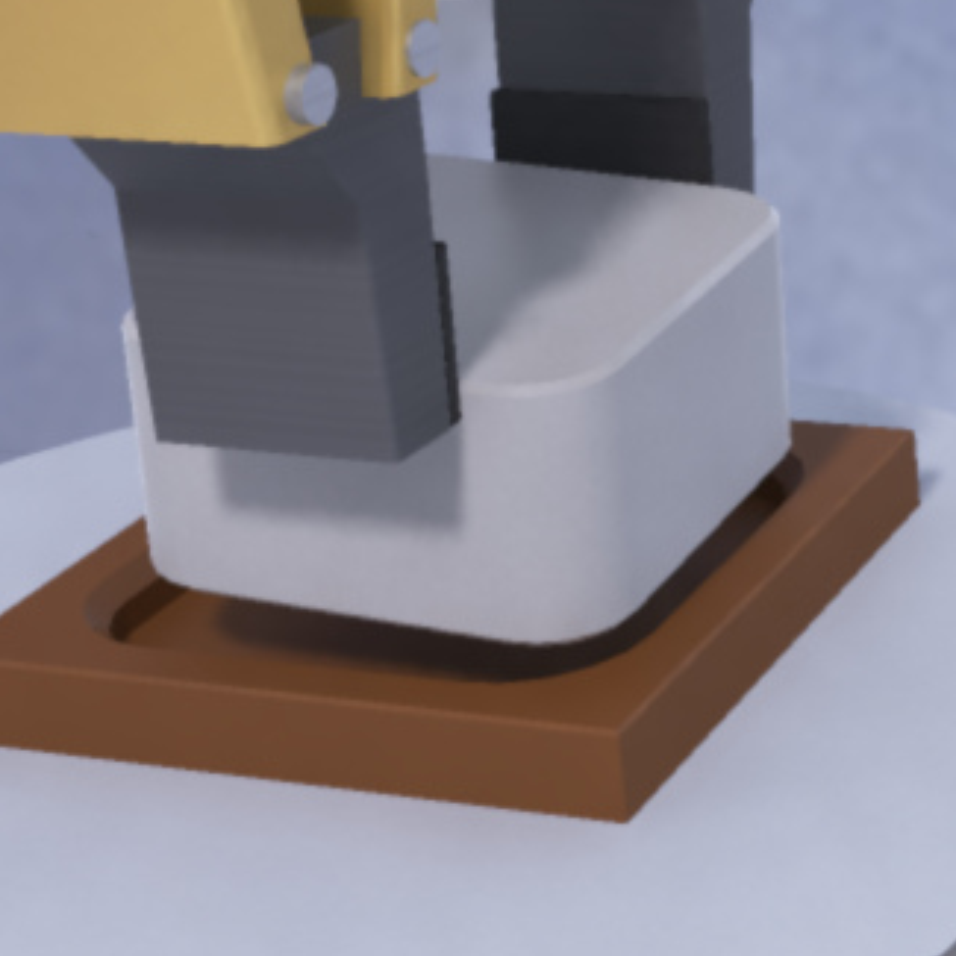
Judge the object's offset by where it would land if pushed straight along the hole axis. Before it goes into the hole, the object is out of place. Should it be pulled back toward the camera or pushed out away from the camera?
Pushed out

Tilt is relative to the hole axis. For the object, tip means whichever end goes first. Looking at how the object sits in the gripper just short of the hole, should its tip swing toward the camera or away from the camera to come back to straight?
Its tip should swing 4° toward the camera.

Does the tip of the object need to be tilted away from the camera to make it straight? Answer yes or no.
no

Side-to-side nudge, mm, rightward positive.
-2.6 mm
